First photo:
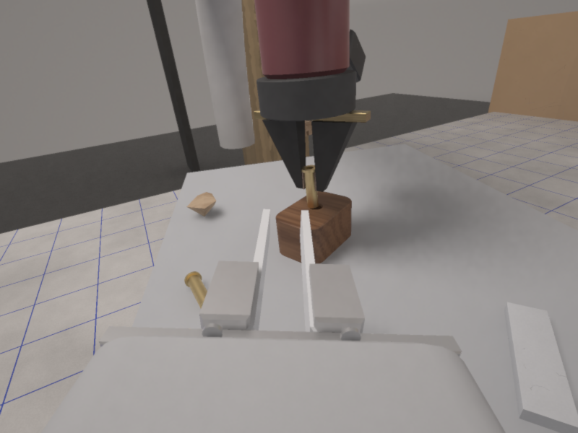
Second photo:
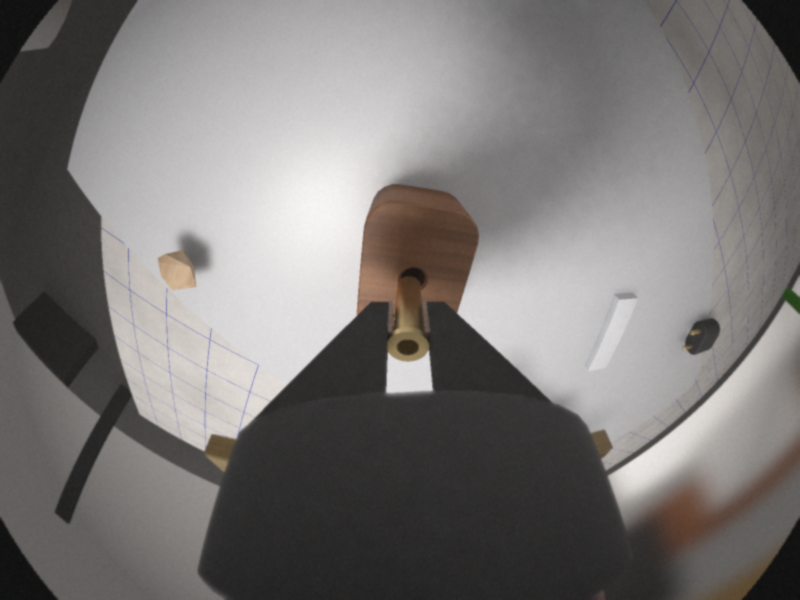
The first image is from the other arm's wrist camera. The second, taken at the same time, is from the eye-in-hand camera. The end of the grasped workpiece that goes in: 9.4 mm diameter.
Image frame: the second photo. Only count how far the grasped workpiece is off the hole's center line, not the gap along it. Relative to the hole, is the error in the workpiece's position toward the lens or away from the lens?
Away from the lens
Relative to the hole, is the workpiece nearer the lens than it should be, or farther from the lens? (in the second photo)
Farther
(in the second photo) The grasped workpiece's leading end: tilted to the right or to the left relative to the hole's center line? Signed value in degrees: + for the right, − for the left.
2.1
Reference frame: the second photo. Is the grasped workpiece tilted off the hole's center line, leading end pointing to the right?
Yes
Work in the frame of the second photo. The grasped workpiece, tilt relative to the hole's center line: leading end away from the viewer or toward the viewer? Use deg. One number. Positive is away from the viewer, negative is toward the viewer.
-1.1
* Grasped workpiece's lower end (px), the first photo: x=313, y=205
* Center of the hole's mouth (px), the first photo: x=315, y=206
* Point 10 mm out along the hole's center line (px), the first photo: x=315, y=195
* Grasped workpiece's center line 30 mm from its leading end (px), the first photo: x=309, y=172
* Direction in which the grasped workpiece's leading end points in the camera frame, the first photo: [0.12, 0.87, 0.47]
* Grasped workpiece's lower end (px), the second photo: x=408, y=286
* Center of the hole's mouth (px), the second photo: x=413, y=279
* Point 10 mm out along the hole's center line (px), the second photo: x=414, y=293
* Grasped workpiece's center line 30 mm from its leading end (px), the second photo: x=407, y=339
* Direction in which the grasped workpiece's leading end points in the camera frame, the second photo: [0.03, -0.58, 0.82]
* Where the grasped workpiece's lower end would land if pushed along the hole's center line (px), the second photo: x=408, y=284
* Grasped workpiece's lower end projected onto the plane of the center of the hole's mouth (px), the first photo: x=313, y=207
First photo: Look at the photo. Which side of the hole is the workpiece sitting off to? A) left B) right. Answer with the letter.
A
